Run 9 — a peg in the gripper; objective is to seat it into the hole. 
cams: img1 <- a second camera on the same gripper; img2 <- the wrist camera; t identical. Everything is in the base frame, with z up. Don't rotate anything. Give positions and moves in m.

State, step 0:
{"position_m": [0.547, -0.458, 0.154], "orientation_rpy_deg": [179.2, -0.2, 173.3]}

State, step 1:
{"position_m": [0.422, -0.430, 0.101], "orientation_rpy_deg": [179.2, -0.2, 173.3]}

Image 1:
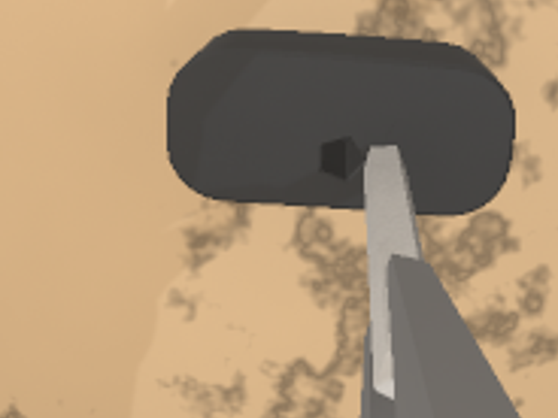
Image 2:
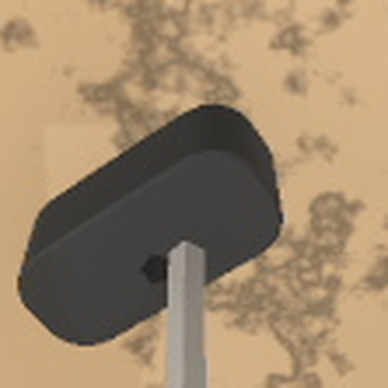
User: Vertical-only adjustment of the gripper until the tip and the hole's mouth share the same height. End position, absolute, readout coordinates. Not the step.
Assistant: [0.422, -0.430, 0.100]
